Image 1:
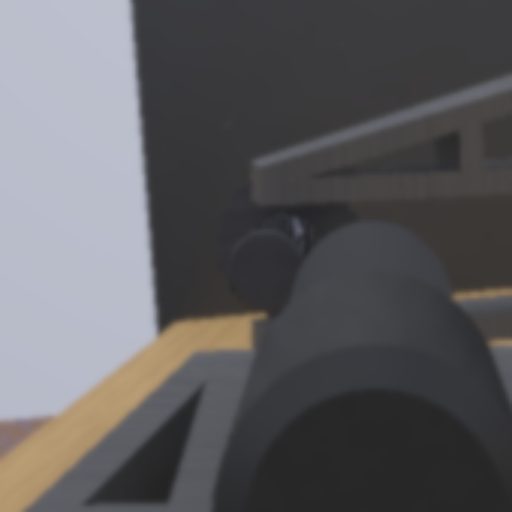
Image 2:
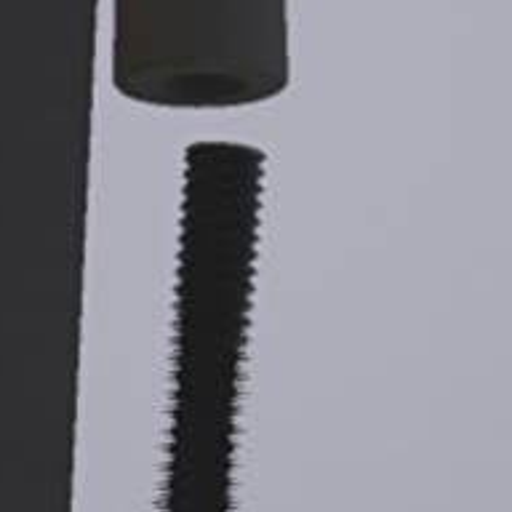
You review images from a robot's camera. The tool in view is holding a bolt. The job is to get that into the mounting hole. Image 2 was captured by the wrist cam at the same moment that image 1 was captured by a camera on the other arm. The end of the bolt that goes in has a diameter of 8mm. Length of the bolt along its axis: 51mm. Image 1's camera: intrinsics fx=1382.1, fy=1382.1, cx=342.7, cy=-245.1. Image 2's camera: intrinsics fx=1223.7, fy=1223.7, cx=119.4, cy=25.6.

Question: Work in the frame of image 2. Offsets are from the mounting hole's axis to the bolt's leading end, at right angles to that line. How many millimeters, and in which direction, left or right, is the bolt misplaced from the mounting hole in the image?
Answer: 2.2 mm, right
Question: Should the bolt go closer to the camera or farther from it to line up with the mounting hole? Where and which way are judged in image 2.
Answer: Closer
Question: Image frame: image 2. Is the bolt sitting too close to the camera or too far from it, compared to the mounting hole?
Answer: Too far
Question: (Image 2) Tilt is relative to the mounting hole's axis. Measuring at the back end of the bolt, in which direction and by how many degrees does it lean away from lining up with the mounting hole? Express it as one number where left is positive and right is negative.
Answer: +6°
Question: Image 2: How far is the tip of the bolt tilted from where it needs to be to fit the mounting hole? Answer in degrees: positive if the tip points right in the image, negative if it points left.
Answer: +6°
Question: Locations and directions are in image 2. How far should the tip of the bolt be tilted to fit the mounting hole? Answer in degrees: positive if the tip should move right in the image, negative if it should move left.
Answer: -6°
